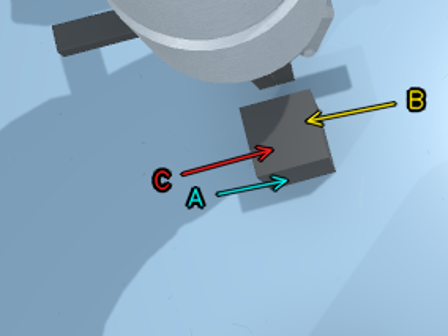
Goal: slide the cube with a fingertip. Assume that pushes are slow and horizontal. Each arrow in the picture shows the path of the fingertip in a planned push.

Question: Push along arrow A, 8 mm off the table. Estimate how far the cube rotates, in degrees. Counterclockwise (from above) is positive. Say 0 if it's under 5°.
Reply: 35
